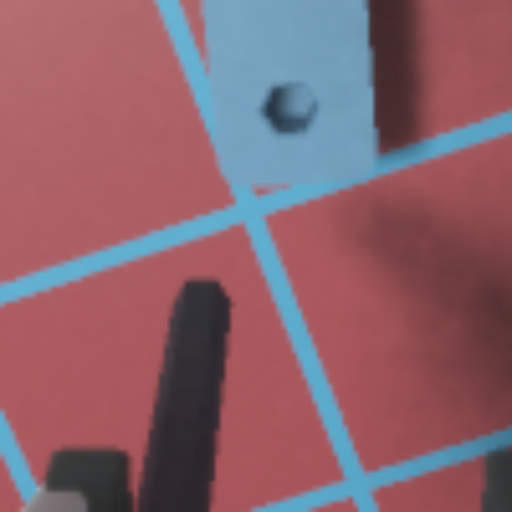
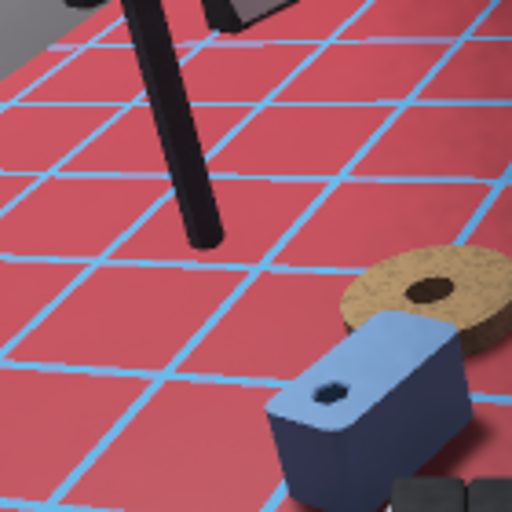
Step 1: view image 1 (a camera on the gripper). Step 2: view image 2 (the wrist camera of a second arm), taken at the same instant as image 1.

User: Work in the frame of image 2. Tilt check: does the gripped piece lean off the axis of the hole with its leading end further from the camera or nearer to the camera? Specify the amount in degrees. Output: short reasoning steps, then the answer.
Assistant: Leading end at (208, 243)
30 mm back along its center line: (166, 92)
If it were straight, that would be at (166, 92)
The difference has a component of 0.4 px further from the camera
At about 2.04 px/mm, that's 0.4 / 2.04 = 0.2 mm
Its tail end leans asin(0.2 / 30) = 0° that way
So: 0°

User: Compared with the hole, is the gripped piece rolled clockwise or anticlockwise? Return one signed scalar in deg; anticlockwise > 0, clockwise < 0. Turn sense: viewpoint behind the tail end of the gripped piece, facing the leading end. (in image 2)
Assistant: -4

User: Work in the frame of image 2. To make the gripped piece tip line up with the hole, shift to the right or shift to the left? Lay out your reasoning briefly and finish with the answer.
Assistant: Leading end at (208, 243), hole at (330, 392)
Gap along the axis ≈ 36.6 mm
Pushed straight in, it lands at (254, 409)
Its miss has a component of 78.5 px to the left
Scale that way ≈ 5.25 px/mm
Offset = 78.5 / 5.25 = 15.0 mm
So: right
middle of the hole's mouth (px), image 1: (290, 110)
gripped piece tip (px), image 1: (202, 301)
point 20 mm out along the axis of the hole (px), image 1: (290, 158)
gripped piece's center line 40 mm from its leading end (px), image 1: (178, 472)
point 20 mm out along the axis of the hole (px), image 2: (308, 303)
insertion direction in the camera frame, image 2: [0.17, 0.87, 0.47]
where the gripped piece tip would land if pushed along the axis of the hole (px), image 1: (216, 192)

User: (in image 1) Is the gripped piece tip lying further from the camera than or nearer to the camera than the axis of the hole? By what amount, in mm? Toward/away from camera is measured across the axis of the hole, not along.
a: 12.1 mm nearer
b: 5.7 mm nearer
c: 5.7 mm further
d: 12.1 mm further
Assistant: d

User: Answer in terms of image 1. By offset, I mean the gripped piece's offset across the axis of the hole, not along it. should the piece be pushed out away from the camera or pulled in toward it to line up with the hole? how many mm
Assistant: pulled in toward the camera, 12.1 mm
